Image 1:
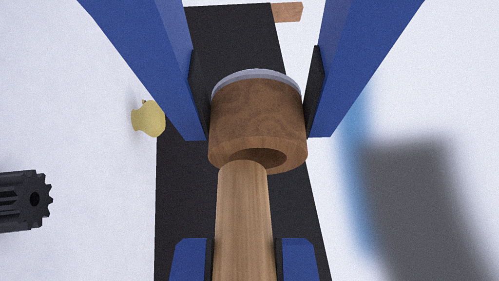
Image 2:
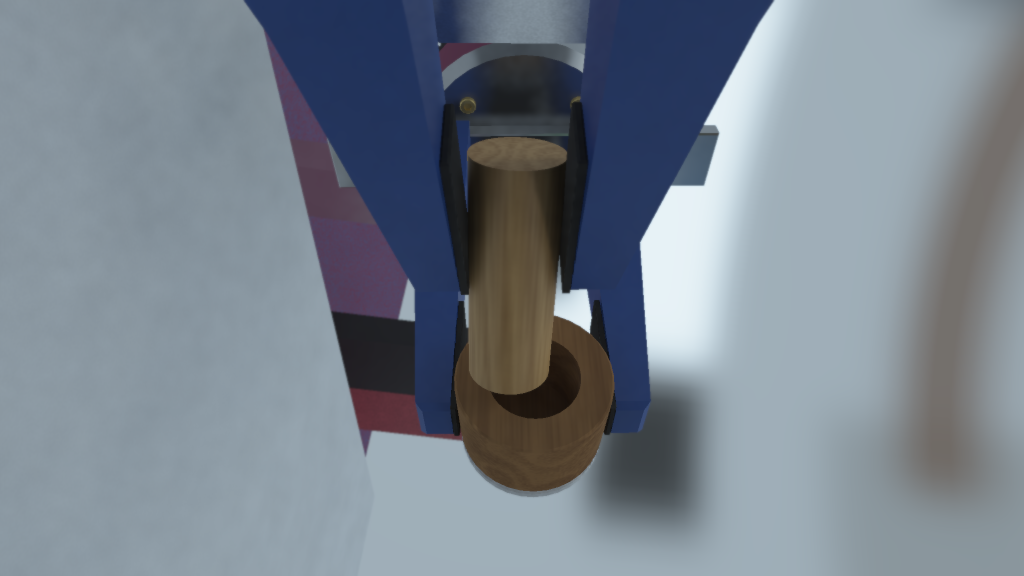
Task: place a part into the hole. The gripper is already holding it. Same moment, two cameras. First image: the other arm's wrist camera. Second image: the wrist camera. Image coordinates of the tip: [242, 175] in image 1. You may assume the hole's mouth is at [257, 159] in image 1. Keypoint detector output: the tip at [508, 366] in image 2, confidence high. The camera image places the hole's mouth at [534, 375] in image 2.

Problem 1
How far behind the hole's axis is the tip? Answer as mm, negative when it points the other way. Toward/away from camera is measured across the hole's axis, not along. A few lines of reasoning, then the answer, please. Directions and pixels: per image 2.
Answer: Image 2: tip at [508, 366], hole at [534, 375]
Image 1: tip at [242, 175], hole at [257, 159]
Let g be the gap along the axis, d the offset away from image 2's camera, and s the offset to the right in image 2
s ≈ -4.7 mm
In image 2 it looks 1.3 mm out along the axis: 0.51 g + 0.86 d + 0.04 s = 1.3
In image 1 it looks 4.6 mm out along the axis: 0.93 g - 0.37 d + 0.02 s = 4.6
Solving: g = 4.6 mm, d = -1.0 mm
=> -1.0
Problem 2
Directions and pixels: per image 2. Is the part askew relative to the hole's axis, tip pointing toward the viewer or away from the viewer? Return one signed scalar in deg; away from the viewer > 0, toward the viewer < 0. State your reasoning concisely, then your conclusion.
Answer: If it were straight, the part would be seen about 31° from end-on
It's seen about 50° from end-on
Its tail end leans 50 - 31 = 19° away from the viewer, so its tip points toward the viewer
=> -19
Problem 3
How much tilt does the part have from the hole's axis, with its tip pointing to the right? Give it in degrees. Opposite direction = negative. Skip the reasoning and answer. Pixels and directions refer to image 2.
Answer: -1
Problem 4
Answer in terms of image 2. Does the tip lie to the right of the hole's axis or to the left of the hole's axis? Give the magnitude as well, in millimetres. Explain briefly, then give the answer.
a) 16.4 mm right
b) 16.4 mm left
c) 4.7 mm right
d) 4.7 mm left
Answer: Tip at [508, 366], hole at [534, 375]
Gap along the axis ≈ 4.6 mm
Pushed straight in, it lands at [509, 379]
Its miss has a component of 25.0 px to the left
Scale that way ≈ 5.28 px/mm
Offset = 25.0 / 5.28 = 4.7 mm
=> d
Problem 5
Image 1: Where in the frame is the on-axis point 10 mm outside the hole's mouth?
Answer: [258, 191]
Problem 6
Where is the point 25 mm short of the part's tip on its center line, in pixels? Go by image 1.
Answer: [244, 259]
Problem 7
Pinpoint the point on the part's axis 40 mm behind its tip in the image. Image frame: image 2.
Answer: [517, 154]
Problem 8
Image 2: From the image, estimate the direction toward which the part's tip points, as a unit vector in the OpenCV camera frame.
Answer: [-0.03, 0.84, 0.54]
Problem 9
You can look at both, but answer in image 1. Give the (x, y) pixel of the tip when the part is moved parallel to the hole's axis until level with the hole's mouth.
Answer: [242, 161]
